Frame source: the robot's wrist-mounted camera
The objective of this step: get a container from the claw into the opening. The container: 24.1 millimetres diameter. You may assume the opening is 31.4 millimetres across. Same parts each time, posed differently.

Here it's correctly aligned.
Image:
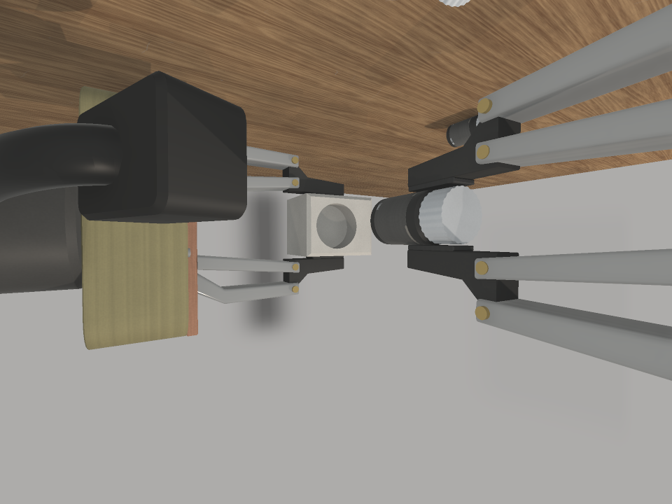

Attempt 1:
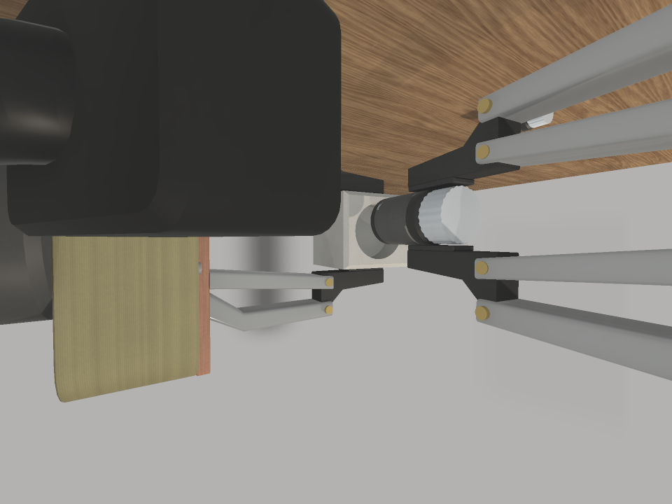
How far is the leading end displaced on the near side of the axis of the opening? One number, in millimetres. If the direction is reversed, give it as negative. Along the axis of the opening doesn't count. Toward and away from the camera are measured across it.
2
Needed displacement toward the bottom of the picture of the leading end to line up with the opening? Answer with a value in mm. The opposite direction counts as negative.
5
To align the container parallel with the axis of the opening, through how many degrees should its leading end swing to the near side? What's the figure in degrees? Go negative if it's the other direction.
1
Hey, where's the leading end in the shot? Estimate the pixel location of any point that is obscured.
(387, 221)
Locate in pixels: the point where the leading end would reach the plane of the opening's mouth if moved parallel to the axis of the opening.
(376, 222)
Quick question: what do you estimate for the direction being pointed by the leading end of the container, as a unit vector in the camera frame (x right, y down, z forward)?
[-0.45, -0.02, 0.89]

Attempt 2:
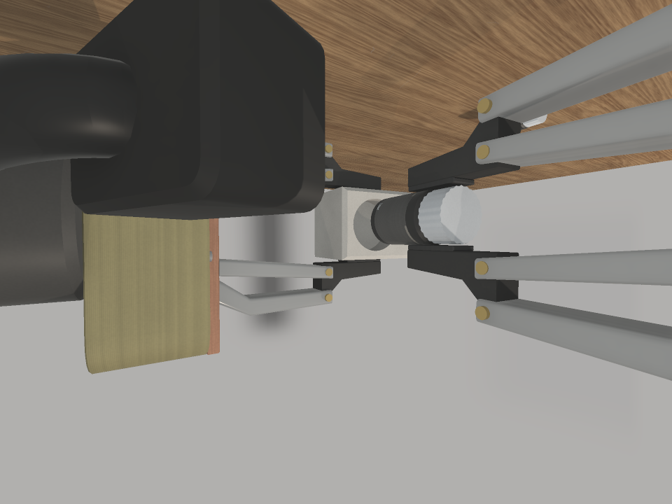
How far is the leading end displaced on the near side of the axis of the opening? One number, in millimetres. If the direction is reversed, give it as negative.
7
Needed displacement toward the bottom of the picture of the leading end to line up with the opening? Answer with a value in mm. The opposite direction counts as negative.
1
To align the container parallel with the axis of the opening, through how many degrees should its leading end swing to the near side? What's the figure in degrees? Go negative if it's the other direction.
0
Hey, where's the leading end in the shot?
(387, 221)
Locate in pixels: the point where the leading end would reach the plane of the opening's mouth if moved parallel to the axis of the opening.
(366, 223)
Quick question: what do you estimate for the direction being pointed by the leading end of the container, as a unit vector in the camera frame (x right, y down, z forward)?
[-0.45, -0.02, 0.90]
